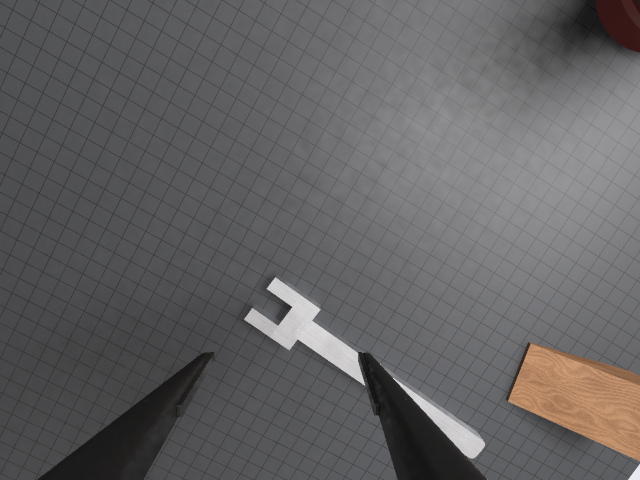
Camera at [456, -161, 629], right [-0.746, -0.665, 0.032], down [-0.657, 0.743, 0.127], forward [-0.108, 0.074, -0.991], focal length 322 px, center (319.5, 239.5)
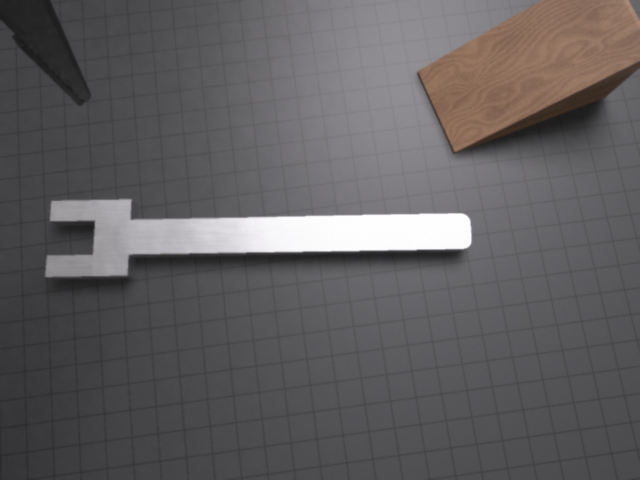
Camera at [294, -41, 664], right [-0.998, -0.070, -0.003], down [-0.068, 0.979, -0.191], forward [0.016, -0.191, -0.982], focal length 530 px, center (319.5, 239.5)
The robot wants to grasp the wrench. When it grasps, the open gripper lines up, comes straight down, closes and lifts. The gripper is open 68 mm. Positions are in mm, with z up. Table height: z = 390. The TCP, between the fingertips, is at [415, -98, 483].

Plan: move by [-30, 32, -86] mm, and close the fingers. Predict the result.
A finger hits the wrench on the way in.

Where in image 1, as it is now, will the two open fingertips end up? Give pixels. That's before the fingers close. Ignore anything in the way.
[251, 356] and [341, 356]

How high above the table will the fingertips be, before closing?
7 mm

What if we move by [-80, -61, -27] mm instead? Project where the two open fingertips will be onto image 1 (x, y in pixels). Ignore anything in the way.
[406, 343] and [523, 343]

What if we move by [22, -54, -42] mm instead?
[265, 231] and [381, 233]
